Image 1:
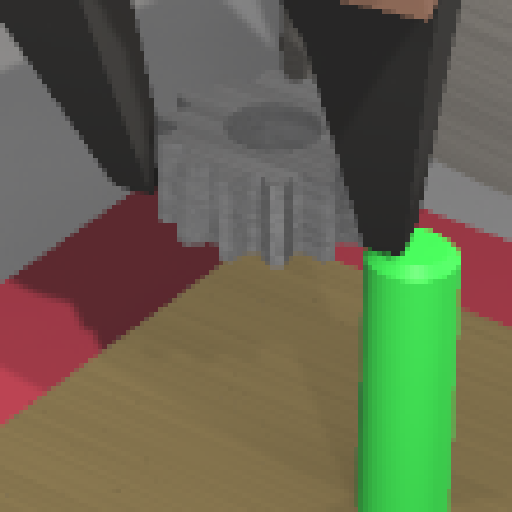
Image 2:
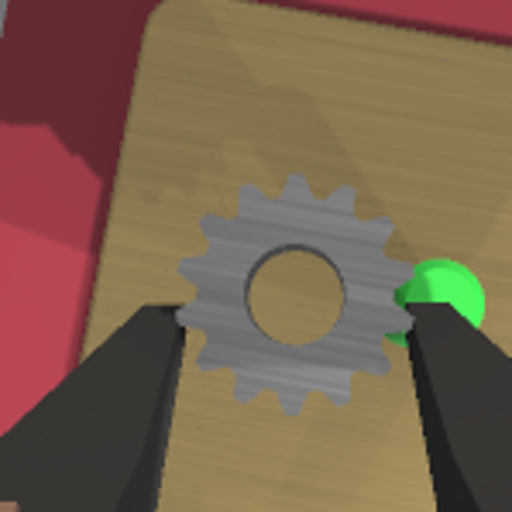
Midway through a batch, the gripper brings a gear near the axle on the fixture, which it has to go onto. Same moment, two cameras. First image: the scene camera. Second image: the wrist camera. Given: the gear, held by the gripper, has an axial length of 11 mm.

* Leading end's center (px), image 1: x=273, y=205
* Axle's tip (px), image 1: x=412, y=246
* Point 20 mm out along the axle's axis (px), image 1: x=418, y=95
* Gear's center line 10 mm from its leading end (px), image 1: x=273, y=131
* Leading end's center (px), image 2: x=296, y=298
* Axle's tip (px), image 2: x=440, y=303
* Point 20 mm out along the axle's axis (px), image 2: x=464, y=296
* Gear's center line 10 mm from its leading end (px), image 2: x=294, y=294
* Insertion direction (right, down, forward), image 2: [0.07, 0.01, 1.00]
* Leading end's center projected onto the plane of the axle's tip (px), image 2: x=296, y=298
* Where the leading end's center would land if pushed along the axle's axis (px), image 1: x=273, y=208
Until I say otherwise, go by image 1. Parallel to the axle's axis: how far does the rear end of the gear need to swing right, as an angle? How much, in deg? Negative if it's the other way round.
1
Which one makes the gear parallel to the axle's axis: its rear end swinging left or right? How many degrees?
1° right
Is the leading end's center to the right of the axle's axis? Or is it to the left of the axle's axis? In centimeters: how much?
1.62 cm left
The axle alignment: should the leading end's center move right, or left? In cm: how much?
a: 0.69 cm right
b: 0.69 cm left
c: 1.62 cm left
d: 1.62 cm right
d
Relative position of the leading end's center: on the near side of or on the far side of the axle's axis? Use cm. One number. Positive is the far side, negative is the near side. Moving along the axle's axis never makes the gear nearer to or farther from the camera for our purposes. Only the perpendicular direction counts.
0.70
